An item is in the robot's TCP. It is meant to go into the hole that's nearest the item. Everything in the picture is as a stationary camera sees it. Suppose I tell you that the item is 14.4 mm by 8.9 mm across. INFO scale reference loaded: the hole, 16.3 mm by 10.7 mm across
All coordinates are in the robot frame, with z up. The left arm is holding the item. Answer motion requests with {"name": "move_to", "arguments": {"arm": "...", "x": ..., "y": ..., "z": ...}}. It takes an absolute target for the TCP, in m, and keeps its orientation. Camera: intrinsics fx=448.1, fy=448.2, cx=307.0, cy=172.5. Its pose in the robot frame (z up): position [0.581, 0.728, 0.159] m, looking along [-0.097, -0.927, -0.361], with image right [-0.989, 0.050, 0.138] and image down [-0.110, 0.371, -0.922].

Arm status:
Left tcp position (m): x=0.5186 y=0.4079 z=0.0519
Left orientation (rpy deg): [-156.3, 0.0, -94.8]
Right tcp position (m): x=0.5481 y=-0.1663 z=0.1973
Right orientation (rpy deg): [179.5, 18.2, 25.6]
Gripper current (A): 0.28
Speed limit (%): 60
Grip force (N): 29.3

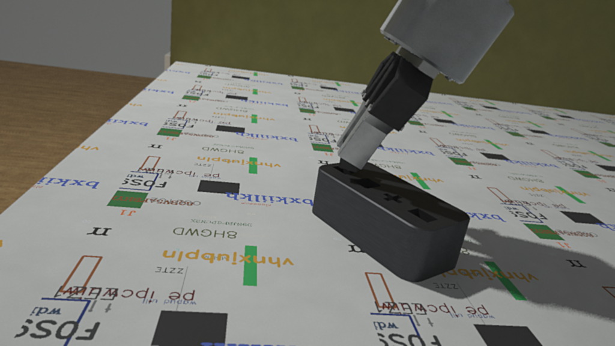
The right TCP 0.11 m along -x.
{"name": "move_to", "arguments": {"arm": "right", "x": 0.4381, "y": -0.1663, "z": 0.1973}}
